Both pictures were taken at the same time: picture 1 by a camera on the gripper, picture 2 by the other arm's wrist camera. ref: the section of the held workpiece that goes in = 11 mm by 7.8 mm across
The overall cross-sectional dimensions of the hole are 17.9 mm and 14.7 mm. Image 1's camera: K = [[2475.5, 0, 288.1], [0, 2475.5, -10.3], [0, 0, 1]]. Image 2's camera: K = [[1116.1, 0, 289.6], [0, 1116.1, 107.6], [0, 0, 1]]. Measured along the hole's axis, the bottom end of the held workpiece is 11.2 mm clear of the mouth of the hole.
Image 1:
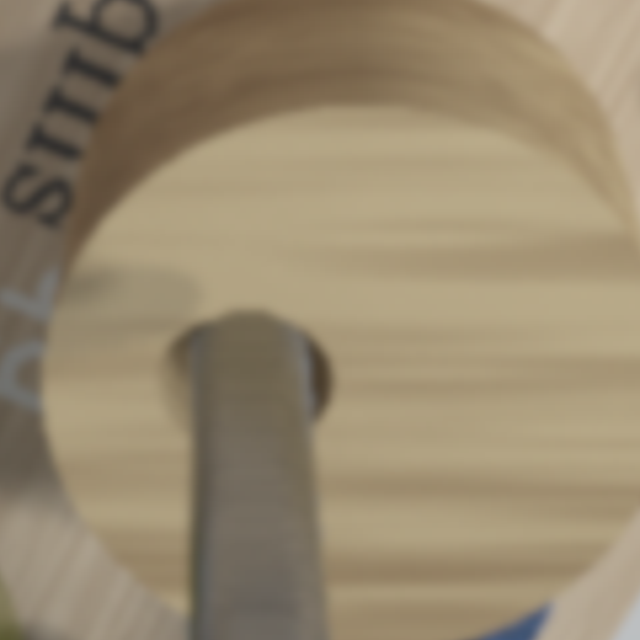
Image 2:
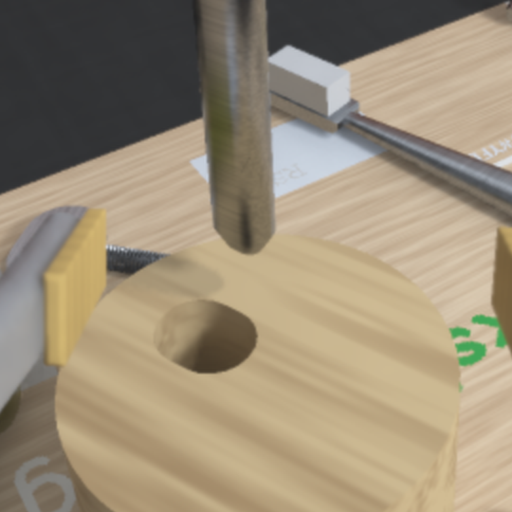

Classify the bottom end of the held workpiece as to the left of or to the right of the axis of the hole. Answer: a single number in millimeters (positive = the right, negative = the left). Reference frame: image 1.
0.1

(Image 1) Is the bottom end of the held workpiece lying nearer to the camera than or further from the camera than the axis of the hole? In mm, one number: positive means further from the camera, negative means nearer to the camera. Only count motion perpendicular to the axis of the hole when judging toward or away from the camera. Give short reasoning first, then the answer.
Image 1: leading end at [248, 331], hole at [245, 382]
Image 2: leading end at [245, 243], hole at [205, 335]
Let g be the gap along the axis, d the offset away from image 1's camera, and s the offset to the right in image 1
s ≈ 0.1 mm
In image 1 it looks -4.8 mm out along the axis: 0.51 g + 0.86 d = -4.8
In image 2 it looks 13.9 mm out along the axis: 0.69 g - 0.51 d - 0.51 s = 13.9
Solving: g = 11.2 mm, d = -12.2 mm
Answer: -12.2

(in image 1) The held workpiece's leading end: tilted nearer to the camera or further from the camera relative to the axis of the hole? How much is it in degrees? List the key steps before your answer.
If it were straight, the held workpiece would be seen about 29° from end-on
It's seen about 29° from end-on
Its tail end leans 29 - 29 = 0°
Answer: 0°

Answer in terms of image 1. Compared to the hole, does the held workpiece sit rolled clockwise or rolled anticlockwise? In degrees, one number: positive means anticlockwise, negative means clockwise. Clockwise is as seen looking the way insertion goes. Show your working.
Across its leading end, its midline runs from [213, 331] to [282, 330]
Matched to the hole, that would run from [213, 331] to [282, 330]
So it's rolled about 0°
Answer: 0

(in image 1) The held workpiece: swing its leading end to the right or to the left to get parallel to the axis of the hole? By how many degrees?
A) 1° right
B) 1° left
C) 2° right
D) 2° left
C

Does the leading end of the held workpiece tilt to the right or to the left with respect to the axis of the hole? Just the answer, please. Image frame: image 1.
Left
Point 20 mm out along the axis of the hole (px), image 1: [241, 492]
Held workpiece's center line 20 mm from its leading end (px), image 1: [252, 444]
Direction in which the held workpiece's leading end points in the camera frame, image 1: [-0.03, -0.37, 0.93]
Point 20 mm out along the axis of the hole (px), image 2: [192, 245]
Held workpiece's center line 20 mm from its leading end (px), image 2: [238, 149]
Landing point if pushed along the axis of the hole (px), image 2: [250, 291]
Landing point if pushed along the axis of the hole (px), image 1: [249, 275]

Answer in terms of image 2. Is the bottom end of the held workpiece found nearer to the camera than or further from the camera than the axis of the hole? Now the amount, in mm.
Further, 8.8 mm

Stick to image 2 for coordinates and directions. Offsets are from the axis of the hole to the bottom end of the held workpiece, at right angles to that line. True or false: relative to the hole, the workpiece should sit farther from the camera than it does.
False
